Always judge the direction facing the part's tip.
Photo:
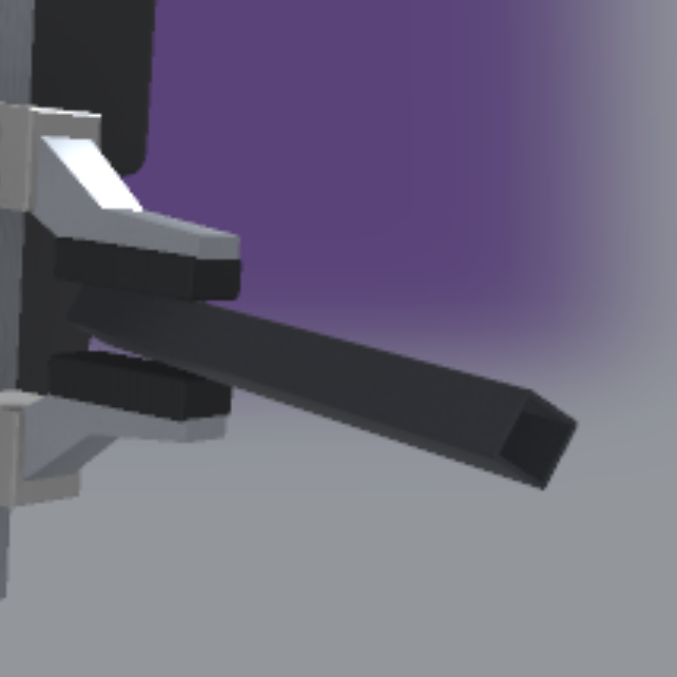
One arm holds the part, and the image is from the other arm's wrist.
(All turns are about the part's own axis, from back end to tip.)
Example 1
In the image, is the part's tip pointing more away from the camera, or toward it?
Toward

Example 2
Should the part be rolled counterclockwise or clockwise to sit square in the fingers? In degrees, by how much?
27 degrees counterclockwise
